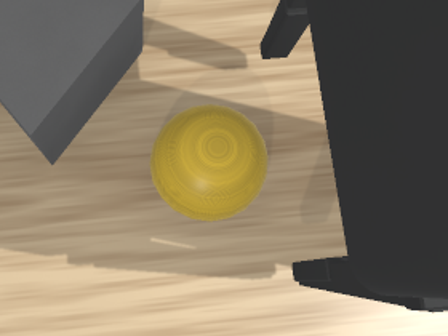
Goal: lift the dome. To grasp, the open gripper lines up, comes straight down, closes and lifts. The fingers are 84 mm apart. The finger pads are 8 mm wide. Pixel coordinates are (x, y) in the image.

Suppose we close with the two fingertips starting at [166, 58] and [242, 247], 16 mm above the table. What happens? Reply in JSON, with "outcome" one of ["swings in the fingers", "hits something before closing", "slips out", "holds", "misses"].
{"outcome": "slips out"}
